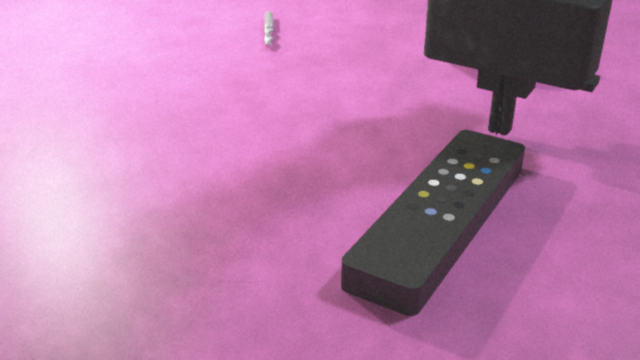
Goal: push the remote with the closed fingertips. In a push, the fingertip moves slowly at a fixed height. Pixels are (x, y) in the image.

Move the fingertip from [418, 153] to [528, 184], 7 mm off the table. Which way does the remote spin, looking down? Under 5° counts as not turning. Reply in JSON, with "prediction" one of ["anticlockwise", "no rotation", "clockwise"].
{"prediction": "clockwise"}
